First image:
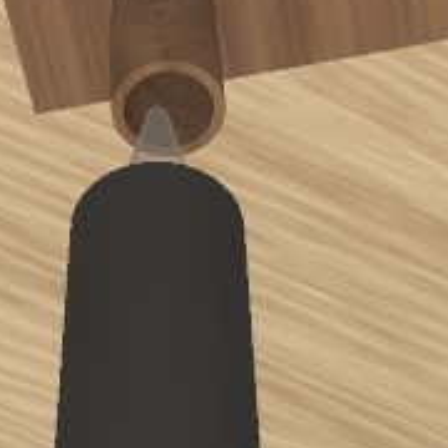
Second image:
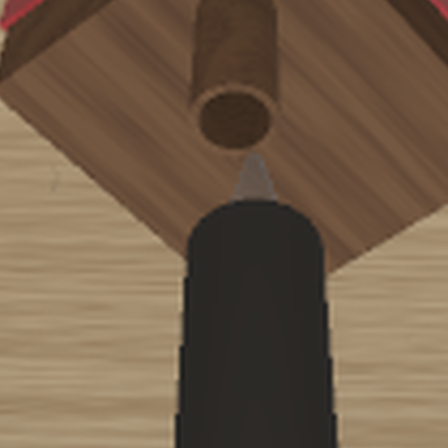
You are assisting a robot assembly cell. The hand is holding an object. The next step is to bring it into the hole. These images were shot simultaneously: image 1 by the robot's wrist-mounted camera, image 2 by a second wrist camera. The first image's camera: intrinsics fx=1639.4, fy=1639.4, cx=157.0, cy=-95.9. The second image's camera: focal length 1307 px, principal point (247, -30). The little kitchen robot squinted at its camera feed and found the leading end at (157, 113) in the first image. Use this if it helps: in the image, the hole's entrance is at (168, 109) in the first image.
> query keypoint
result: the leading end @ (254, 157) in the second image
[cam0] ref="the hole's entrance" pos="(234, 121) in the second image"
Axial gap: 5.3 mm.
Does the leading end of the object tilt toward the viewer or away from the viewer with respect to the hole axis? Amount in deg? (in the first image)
2° toward
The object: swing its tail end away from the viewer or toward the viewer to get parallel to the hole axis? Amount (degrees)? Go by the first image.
2° toward
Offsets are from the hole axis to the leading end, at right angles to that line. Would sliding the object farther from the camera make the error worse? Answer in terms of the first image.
No
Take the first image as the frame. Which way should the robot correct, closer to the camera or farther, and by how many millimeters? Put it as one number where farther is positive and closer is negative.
+3 mm
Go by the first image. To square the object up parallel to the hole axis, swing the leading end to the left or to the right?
left
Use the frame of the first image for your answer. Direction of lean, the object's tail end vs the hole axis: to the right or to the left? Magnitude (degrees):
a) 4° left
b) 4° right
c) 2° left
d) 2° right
c
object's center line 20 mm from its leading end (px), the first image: (157, 237)
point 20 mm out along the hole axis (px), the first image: (175, 223)
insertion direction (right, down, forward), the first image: [-0.02, -0.45, 0.89]
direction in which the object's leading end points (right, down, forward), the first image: [0.00, -0.48, 0.88]
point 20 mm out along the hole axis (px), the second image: (232, 221)
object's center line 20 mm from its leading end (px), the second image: (254, 258)
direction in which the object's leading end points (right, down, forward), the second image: [0.00, -0.48, 0.88]
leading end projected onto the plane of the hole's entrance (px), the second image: (254, 133)
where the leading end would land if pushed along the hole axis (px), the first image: (156, 85)
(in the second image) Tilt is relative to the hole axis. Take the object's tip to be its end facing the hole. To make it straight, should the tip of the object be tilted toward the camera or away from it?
The tip should be tilted 3° toward the camera.
